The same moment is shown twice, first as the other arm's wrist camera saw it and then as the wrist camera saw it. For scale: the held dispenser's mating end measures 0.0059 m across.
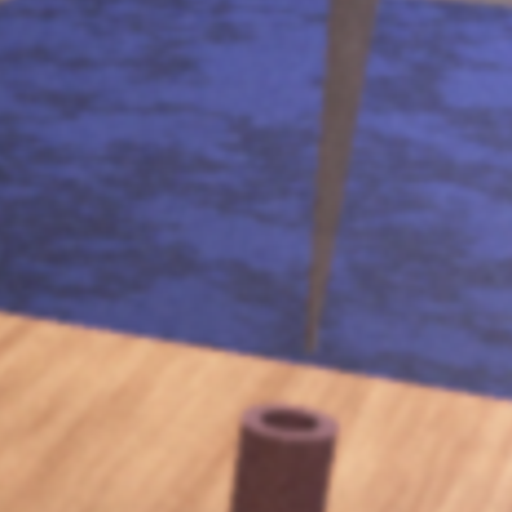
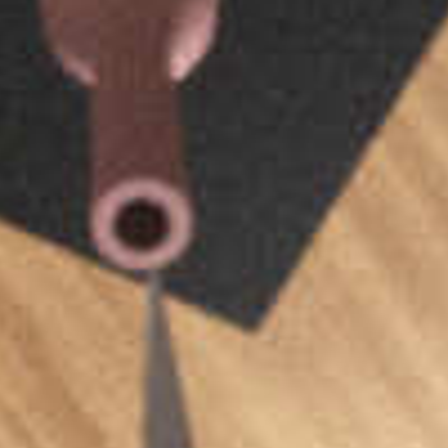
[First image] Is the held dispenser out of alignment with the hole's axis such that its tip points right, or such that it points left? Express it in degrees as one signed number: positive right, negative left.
1
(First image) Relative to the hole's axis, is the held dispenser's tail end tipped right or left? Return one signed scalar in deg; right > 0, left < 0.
-1
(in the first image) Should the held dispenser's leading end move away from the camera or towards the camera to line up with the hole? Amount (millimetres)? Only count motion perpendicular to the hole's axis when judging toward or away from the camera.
towards, 2.7 mm
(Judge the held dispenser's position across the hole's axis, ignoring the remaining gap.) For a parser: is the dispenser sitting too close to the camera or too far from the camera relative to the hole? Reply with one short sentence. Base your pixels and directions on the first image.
It is too far from the camera.
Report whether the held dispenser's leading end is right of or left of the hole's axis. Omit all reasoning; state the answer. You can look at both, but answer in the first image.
right
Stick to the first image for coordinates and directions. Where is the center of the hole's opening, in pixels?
(289, 420)
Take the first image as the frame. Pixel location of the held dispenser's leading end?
(309, 352)
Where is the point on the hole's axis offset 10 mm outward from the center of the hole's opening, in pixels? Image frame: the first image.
(302, 331)
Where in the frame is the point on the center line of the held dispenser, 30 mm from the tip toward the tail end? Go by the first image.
(345, 71)
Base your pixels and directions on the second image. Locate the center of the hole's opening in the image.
(141, 225)
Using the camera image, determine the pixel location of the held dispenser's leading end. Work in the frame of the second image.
(154, 277)
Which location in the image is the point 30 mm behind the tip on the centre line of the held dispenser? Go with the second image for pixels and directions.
(165, 422)
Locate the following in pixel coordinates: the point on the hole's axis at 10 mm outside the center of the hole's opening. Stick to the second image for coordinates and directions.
(144, 267)
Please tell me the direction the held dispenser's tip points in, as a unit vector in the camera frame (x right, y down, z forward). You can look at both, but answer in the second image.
[-0.02, -0.51, 0.86]
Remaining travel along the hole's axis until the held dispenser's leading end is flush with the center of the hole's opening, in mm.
6.9 mm
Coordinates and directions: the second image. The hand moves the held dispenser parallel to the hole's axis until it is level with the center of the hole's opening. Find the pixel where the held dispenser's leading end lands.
(152, 248)
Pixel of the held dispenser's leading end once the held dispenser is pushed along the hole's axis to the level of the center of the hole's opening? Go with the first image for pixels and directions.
(300, 413)
